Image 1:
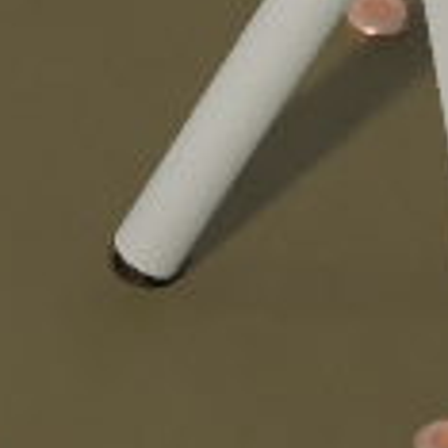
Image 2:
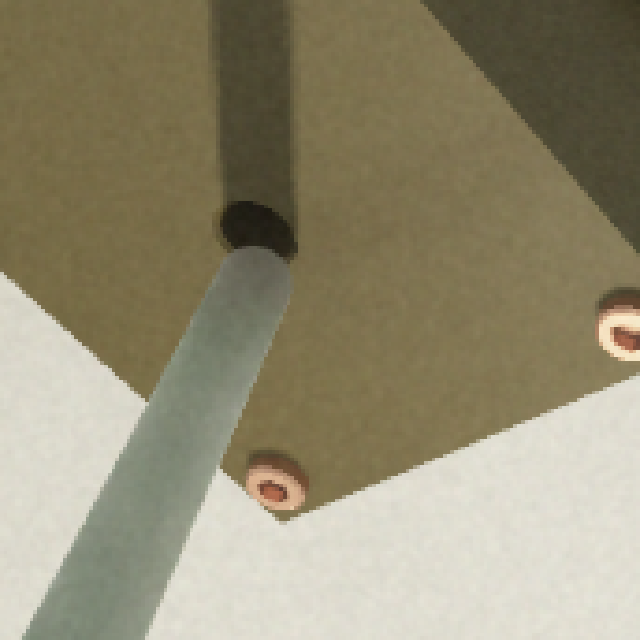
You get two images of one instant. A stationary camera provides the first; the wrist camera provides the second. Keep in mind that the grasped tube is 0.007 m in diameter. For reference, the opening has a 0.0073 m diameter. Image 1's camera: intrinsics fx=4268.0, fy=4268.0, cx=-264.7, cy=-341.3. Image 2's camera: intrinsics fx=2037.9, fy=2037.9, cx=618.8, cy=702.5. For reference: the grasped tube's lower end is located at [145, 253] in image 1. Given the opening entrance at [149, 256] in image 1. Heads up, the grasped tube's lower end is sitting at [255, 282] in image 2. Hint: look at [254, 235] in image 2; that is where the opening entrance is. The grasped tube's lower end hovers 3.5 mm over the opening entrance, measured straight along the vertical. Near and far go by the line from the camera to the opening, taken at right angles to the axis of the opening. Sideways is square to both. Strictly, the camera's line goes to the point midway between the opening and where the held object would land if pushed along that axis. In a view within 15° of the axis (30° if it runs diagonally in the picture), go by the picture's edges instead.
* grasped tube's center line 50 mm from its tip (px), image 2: [149, 503]
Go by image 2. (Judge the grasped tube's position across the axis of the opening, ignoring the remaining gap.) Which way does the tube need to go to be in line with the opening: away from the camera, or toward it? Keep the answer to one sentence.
It needs to go toward the camera.
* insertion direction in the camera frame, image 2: [0.23, -0.79, 0.58]
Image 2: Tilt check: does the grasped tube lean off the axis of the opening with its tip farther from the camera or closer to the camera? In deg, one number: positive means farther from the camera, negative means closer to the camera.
+27
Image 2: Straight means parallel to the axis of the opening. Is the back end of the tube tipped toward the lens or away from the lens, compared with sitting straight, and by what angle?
Toward the lens, 27°
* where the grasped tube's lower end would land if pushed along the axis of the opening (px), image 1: [143, 276]
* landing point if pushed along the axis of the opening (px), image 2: [267, 257]
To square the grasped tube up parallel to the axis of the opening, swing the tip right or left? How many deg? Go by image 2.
0 degrees
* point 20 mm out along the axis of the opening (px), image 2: [179, 383]
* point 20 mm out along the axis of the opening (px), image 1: [163, 122]
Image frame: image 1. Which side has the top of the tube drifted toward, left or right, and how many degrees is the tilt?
Right, 22°
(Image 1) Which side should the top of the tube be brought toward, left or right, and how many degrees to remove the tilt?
Left, 22°
